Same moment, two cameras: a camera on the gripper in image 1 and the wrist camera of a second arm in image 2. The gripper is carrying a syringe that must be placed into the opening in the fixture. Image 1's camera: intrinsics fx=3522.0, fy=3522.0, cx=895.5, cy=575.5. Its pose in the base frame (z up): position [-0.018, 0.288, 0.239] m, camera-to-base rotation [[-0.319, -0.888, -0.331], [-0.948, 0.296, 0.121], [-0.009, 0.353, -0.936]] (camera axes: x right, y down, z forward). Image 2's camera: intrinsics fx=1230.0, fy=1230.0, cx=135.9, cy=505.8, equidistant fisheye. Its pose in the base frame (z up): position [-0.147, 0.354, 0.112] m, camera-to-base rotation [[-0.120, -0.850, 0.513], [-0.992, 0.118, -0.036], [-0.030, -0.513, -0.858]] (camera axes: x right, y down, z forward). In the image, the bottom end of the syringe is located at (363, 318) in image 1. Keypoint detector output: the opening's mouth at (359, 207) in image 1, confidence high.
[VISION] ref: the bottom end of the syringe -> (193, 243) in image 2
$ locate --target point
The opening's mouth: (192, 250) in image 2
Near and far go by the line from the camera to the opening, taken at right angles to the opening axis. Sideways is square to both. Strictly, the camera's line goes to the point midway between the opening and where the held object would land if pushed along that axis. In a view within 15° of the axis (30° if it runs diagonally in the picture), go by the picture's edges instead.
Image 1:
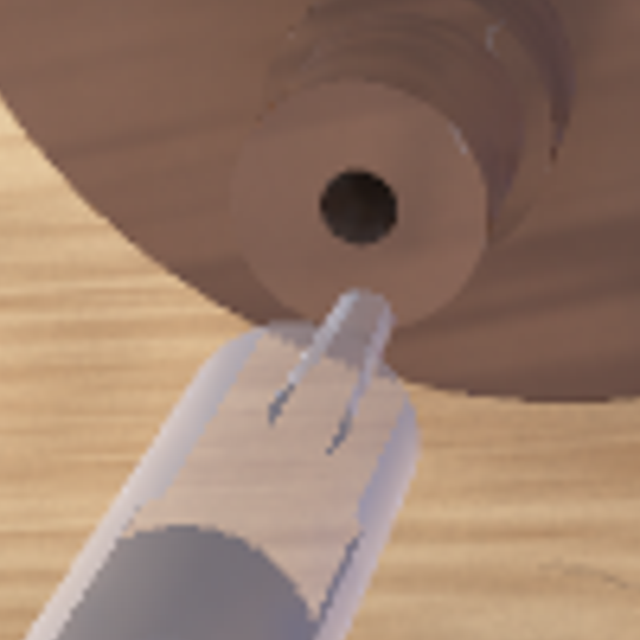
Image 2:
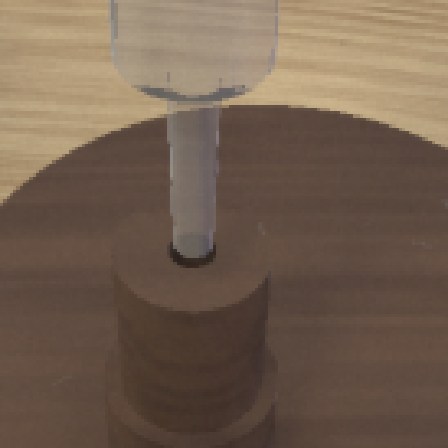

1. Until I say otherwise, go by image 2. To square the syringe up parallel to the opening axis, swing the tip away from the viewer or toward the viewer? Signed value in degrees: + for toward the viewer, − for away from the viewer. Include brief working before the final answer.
If it were straight, the syringe would be seen about 43° from end-on
It's seen about 43° from end-on
Its rear end leans 43 - 43 = 0°
Answer: 0
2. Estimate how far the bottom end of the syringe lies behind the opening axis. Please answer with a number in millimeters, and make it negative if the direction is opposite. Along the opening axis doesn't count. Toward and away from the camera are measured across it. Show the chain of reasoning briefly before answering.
Image 2: tip at (193, 243), opening at (192, 250)
Image 1: tip at (363, 318), opening at (359, 207)
Let g be the gap along the axis, d the offset away from image 2's camera, and s the offset to the right in image 2
s ≈ 0.1 mm
In image 2 it looks 0.6 mm out along the axis: 0.68 g + 0.73 d = 0.6
In image 1 it looks 5.9 mm out along the axis: 0.3 g - 0.71 d - 0.64 s = 5.9
Solving: g = 6.8 mm, d = -5.5 mm
Answer: -5.5
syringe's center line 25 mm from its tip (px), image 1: (296, 443)
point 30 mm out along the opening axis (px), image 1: (278, 342)
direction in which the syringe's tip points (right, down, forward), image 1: [0.01, -0.35, 0.94]
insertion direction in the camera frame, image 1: [0.01, -0.35, 0.94]
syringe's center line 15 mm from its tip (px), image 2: (193, 128)
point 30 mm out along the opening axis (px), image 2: (193, 17)
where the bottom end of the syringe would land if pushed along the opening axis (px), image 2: (192, 290)
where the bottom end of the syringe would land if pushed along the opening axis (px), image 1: (379, 288)
